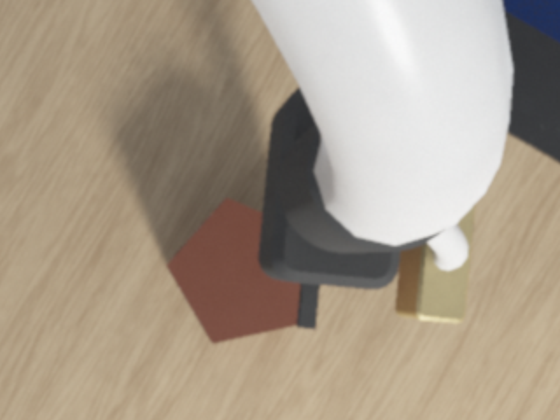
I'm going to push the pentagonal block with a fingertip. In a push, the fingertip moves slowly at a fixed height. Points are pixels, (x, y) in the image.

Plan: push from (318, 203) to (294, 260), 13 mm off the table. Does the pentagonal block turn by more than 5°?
Yes
